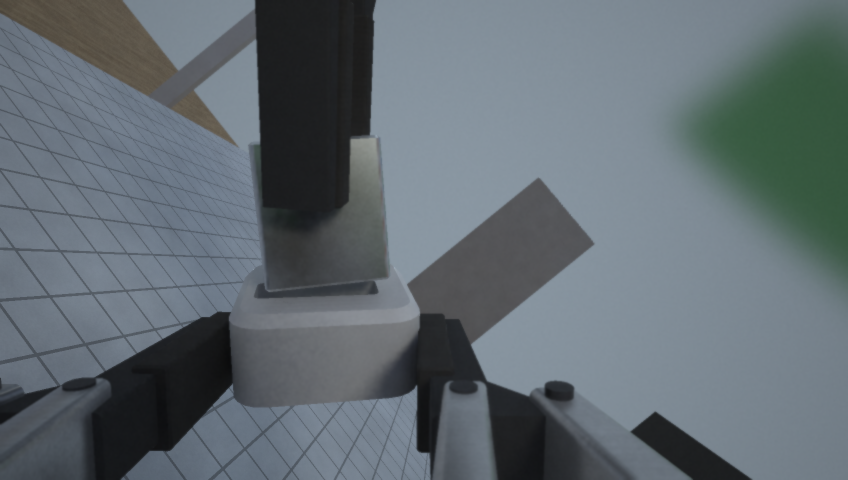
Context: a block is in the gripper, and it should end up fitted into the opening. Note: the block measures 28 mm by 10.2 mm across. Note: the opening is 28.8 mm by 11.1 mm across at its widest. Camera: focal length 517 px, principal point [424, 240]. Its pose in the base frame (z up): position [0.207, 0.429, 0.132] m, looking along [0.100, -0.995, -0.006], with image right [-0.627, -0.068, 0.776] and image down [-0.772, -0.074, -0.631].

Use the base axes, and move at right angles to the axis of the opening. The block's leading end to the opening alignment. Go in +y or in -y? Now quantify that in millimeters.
-y, 4 mm
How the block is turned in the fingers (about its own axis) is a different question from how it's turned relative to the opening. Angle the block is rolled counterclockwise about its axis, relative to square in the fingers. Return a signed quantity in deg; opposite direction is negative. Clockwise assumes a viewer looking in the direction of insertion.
17
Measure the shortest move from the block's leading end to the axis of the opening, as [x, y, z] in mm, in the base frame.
[3.5, -3.6, -2.1]
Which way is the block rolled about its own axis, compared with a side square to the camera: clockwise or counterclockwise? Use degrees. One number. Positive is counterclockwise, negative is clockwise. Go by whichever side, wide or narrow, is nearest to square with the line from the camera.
0
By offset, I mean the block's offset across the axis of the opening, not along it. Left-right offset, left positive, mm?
-3 mm
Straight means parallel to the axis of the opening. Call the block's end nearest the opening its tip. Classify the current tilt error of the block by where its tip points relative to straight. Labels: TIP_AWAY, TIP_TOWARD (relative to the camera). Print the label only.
TIP_TOWARD
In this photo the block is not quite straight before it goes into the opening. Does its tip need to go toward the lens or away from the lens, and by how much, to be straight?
Away from the lens, 5°
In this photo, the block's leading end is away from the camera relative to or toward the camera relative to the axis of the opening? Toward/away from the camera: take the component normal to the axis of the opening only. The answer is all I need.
toward
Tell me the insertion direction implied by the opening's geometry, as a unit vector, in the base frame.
[-0.70, -0.31, -0.64]
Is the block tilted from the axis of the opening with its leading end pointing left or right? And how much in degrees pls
right, 5°
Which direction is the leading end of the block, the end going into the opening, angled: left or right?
right
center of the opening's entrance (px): [317, 288]
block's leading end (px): [329, 280]
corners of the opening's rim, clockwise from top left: [257, 283], [374, 279], [379, 294], [252, 298]
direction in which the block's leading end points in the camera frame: [0.06, 0.98, 0.17]
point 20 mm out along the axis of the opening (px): [316, 207]
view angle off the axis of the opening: 71°
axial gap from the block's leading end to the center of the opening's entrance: 3 mm
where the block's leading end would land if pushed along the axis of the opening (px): [329, 294]
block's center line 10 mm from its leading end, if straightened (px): [328, 239]
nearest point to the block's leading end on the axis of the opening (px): [317, 275]
